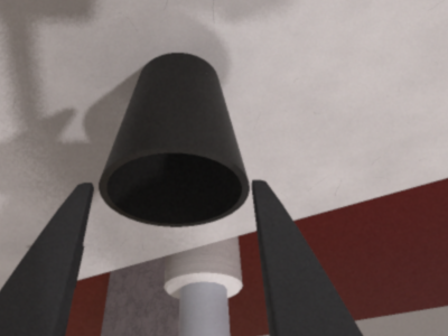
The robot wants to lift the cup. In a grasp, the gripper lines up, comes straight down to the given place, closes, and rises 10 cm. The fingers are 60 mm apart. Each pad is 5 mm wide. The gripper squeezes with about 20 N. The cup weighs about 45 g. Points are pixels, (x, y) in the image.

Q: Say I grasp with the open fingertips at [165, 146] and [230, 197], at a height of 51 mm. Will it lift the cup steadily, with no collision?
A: Yes.
